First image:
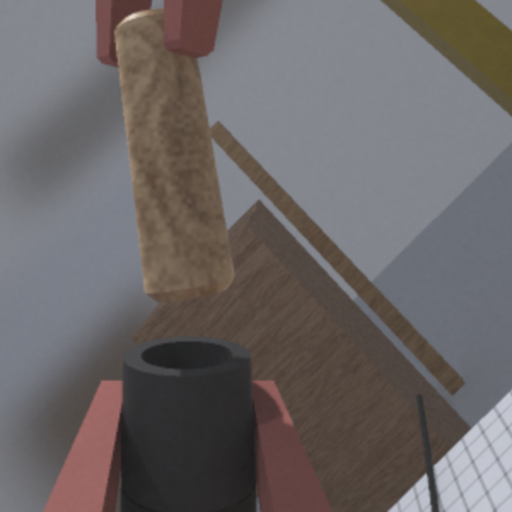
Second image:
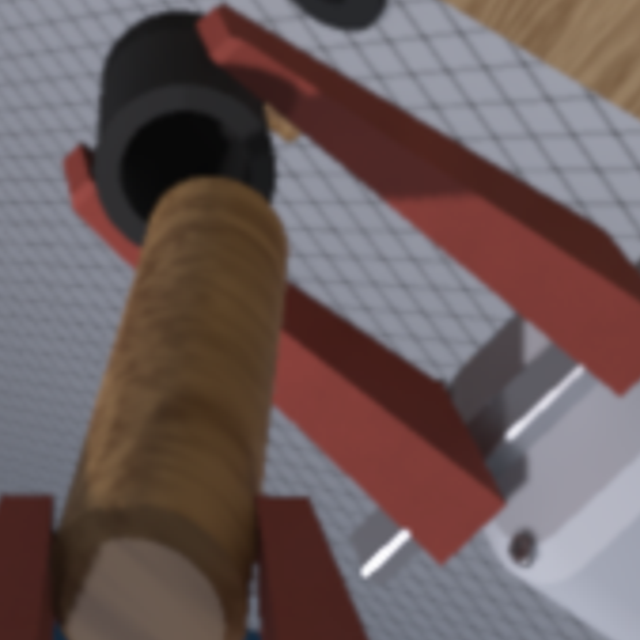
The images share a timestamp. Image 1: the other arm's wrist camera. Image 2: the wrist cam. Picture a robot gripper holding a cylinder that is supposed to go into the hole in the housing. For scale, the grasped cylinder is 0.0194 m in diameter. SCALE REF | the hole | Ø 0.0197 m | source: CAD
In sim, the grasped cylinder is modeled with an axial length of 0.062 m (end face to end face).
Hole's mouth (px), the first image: (186, 354)
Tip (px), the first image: (191, 294)
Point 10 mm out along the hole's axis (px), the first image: (186, 302)
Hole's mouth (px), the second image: (185, 173)
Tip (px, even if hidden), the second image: (219, 235)
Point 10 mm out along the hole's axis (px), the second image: (187, 208)
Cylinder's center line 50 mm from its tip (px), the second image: (163, 511)
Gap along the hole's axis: 12.5 mm
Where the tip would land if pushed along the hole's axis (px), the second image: (215, 190)
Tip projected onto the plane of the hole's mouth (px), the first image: (192, 361)
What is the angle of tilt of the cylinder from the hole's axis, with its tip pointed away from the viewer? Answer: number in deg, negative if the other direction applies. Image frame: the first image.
-6.0
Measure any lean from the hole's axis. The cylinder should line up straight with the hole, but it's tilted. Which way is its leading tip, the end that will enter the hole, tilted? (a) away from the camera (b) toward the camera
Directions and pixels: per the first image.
b
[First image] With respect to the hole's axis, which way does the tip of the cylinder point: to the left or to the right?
Right
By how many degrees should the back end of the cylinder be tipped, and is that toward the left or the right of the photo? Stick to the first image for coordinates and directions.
8.1°, toward the right.
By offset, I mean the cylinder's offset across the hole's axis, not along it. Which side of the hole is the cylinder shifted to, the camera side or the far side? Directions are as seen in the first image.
The camera side, 5.0 mm.
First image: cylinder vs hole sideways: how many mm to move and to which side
1.2 mm, left
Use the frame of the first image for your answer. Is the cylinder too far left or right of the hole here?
right
